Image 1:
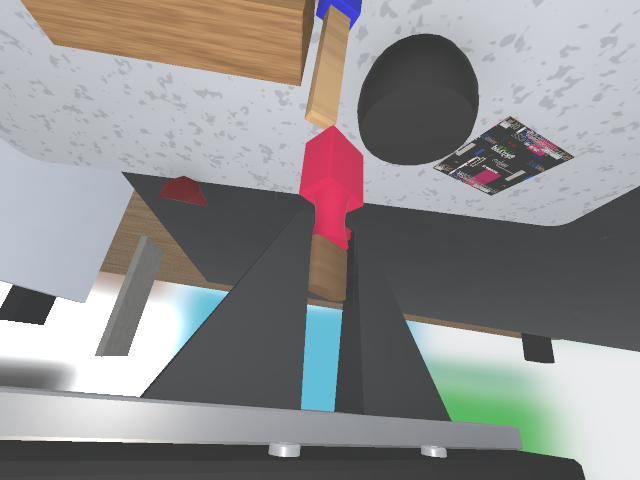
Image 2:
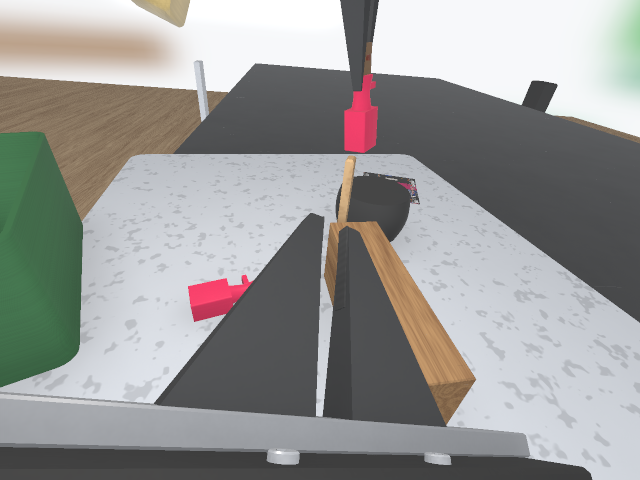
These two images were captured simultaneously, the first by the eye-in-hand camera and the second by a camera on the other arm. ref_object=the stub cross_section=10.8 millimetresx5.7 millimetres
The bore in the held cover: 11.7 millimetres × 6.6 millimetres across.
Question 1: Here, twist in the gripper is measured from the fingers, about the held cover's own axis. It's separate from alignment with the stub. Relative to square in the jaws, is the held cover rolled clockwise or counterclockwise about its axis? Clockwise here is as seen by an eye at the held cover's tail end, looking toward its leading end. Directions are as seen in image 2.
clockwise
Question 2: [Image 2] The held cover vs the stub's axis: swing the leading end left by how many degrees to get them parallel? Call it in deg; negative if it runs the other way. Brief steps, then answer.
Leading end at (360, 147)
30 mm back along its center line: (361, 99)
If it were straight, that would be at (368, 99)
The difference has a component of 6.3 px left
At about 1.62 px/mm, that's 6.3 / 1.62 = 3.9 mm
Its tail end leans asin(3.9 / 30) = 7° that way, so its leading end points right
=> 7
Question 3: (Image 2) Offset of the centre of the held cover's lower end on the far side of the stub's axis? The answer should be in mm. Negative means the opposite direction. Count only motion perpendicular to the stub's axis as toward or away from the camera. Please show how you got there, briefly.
Image 2: leading end at (360, 147), stub at (351, 157)
Image 1: leading end at (335, 149), stub at (319, 123)
Let g be the gap along the axis, d the offset away from image 2's camera, and s the offset to the right in image 2
s ≈ 5.1 mm
In image 2 it looks 7.0 mm out along the axis: 0.95 g + 0.32 d = 7.0
In image 1 it looks 7.6 mm across the axis (right is positive): 0.96 d - 0.29 s = 7.6
Solving: g = 4.2 mm, d = 9.5 mm
=> 9.5
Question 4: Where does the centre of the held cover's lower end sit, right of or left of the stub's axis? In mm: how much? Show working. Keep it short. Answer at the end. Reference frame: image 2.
Leading end at (360, 147), stub at (351, 157)
Gap along the axis ≈ 4.3 mm
Pushed straight on, it lands at (359, 153)
Its miss has a component of 7.6 px right
Scale that way ≈ 1.5 px/mm
Offset = 7.6 / 1.5 = 5.1 mm
=> 5.1 mm right
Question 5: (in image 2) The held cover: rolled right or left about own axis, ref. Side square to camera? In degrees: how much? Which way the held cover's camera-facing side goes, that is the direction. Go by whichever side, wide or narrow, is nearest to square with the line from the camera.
25° left
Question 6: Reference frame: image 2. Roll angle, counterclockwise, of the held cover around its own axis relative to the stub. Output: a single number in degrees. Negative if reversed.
-18
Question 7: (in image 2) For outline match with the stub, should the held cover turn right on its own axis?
yes
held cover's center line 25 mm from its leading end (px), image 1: (331, 200)
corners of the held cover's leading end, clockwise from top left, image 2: (344, 150), (357, 142), (376, 144), (364, 153)
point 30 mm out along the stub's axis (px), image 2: (358, 108)
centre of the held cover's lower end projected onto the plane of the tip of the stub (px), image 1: (336, 141)
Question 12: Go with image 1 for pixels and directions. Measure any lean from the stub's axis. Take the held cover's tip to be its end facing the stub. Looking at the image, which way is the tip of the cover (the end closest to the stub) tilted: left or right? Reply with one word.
left
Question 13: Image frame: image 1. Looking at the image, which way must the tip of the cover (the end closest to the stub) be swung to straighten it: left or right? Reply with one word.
right
